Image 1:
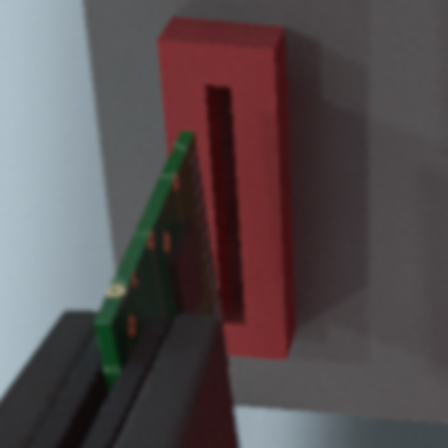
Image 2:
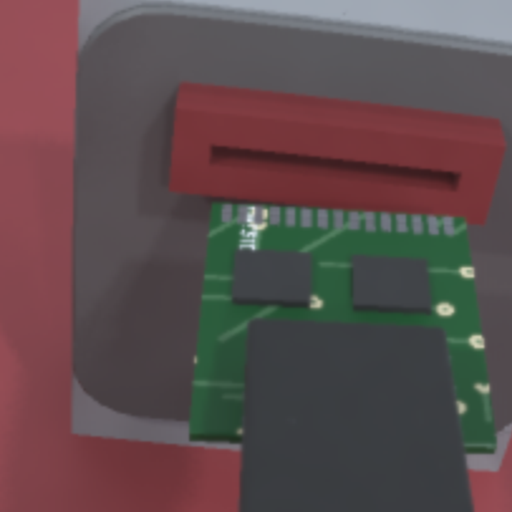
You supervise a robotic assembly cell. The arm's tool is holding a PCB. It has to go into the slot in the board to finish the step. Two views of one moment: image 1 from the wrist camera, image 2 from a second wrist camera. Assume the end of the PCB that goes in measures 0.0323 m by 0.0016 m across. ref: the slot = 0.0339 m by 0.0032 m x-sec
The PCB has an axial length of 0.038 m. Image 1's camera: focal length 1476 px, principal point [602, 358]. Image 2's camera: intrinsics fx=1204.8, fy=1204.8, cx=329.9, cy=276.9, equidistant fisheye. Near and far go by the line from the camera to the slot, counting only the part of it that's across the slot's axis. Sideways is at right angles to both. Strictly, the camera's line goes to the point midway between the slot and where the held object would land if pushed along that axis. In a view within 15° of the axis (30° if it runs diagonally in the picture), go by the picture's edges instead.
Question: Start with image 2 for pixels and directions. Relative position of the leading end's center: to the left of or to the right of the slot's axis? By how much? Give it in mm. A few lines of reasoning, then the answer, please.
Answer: Leading end at [338, 213], slot at [335, 168]
Gap along the axis ≈ 10.3 mm
Pushed straight in, it lands at [337, 168]
Its miss has a component of 1.4 px right
Scale that way ≈ 7.45 px/mm
Offset = 1.4 / 7.45 = 0.2 mm
=> right, 0.2 mm
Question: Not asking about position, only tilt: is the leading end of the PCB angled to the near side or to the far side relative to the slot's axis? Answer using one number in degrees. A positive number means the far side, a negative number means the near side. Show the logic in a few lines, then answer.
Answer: If it were straight, the PCB would be seen about 36° from end-on
It's seen about 39° from end-on
Its tail end leans 39 - 36 = 3° to the far side, so its leading end points to the near side
=> -3
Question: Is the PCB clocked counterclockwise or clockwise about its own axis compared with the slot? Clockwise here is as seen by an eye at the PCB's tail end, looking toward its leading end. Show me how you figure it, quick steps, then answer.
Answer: Across its leading end, its midline runs from [212, 206] to [463, 221]
Matched to the slot, that would run from [212, 200] to [462, 227]
So it's rolled about 4° counterclockwise
=> counterclockwise
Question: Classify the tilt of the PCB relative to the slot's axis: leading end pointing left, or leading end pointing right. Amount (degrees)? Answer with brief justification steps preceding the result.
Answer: Leading end at [338, 213]
10 mm back along its center line: [340, 265]
If it were straight, that would be at [340, 262]
The difference has a component of 0.7 px left
At about 8.27 px/mm, that's 0.7 / 8.27 = 0.1 mm
Its tail end leans asin(0.1 / 10) = 1° that way, so its leading end points right
=> right, 1 deg
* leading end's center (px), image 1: [206, 253]
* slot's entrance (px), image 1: [226, 211]
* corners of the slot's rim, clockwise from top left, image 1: [204, 84], [231, 86], [245, 325], [221, 323]
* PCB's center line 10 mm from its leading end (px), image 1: [189, 299]
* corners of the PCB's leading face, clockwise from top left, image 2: [212, 201], [464, 216], [463, 225], [212, 211]
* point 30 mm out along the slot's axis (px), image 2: [340, 316]
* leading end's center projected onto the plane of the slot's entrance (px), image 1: [225, 210]
